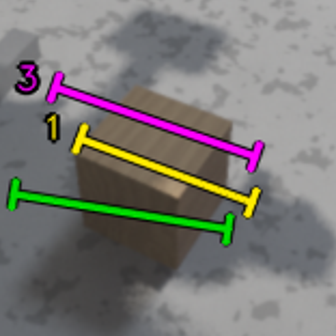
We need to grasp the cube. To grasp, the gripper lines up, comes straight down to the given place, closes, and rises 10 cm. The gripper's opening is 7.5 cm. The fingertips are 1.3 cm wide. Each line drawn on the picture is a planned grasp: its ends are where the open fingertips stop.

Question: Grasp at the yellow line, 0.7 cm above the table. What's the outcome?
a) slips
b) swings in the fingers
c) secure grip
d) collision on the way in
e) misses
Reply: c
